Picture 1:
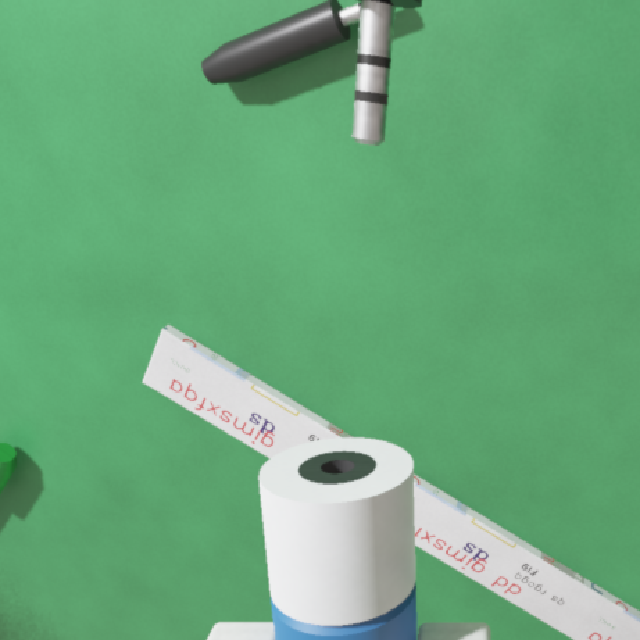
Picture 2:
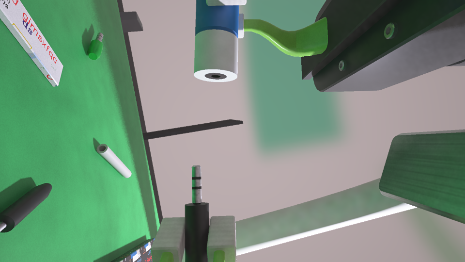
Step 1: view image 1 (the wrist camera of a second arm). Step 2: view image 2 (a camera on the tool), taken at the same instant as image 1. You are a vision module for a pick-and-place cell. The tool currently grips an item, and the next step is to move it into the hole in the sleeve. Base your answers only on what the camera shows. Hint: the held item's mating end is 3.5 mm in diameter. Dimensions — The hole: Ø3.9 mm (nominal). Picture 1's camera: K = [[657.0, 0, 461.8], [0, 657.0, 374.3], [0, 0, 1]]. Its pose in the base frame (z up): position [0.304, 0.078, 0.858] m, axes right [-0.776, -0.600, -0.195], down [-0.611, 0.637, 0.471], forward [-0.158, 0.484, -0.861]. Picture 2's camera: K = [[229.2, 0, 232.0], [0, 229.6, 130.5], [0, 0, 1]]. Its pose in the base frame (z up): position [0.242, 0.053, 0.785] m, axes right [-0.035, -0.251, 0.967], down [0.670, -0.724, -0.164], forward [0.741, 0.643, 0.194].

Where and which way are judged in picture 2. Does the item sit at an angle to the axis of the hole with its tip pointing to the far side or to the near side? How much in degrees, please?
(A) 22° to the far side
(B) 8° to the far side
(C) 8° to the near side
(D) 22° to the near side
B
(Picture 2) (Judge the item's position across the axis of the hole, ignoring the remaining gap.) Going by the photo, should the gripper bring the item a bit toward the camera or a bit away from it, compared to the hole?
A bit away from the camera, 3.4 mm.
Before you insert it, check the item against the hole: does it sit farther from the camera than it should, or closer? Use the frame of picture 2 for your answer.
Closer
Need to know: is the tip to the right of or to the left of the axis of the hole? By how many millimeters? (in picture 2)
6.6 mm left
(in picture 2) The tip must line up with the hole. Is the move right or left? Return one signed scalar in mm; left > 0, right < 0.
-6.6
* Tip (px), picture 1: (368, 144)
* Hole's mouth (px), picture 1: (337, 466)
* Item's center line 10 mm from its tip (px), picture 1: (375, 42)
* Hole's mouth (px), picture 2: (215, 76)
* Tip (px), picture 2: (196, 165)
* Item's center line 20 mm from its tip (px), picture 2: (197, 221)
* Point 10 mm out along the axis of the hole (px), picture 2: (215, 100)
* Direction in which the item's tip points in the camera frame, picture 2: [-0.05, -0.98, 0.18]
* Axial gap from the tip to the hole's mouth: 35.6 mm
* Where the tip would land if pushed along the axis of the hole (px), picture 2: (199, 72)
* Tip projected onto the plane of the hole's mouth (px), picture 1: (380, 445)
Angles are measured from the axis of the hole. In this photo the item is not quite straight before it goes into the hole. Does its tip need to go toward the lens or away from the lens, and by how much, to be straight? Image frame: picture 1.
Toward the lens, 5°
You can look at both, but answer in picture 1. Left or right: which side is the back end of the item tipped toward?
Right
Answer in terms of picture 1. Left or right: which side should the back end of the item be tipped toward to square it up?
Left
